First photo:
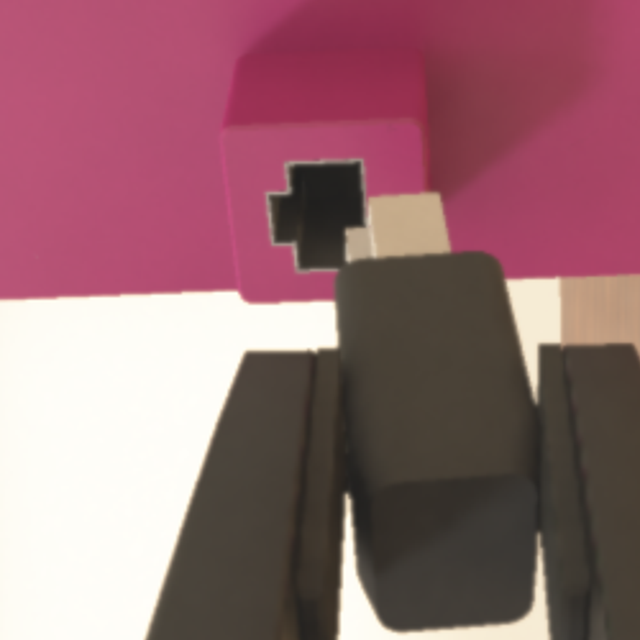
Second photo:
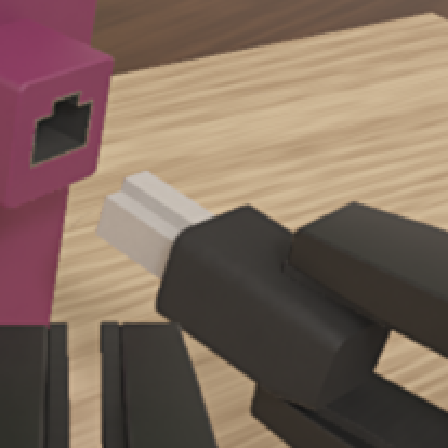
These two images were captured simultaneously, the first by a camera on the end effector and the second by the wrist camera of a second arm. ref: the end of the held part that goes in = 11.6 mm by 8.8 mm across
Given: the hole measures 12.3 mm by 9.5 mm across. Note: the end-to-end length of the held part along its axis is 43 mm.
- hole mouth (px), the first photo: [328, 216]
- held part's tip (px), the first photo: [404, 246]
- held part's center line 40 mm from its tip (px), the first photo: [450, 529]
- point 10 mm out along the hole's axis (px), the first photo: [324, 268]
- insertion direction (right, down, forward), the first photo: [-0.01, -0.54, 0.84]
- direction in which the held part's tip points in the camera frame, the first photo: [-0.10, -0.57, 0.82]
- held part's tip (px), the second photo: [125, 205]
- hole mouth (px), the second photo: [61, 133]
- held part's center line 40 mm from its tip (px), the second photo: [339, 349]
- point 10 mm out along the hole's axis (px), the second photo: [112, 158]
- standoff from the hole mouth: 11.5 mm
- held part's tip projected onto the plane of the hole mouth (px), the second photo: [68, 175]
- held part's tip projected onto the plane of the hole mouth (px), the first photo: [405, 187]
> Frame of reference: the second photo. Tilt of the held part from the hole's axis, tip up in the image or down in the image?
up
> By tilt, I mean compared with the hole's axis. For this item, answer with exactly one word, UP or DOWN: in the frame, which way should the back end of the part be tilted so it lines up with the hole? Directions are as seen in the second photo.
UP
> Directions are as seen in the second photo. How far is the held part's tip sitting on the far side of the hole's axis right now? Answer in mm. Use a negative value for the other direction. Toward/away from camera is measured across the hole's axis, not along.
6.7
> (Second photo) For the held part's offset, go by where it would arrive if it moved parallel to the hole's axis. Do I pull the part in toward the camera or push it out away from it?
Pull it in toward the camera, 6.7 mm.
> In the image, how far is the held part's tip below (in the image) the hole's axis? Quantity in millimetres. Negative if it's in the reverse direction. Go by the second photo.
5.2
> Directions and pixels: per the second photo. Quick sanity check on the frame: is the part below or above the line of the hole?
Below
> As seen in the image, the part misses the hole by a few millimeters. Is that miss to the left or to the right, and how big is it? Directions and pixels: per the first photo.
To the right, 7.6 mm
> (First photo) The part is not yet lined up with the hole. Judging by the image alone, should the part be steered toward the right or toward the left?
Toward the left
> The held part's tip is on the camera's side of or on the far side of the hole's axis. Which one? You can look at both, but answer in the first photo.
camera's side
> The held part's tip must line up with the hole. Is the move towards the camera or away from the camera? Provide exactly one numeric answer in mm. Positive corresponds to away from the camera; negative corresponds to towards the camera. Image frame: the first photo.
3.8
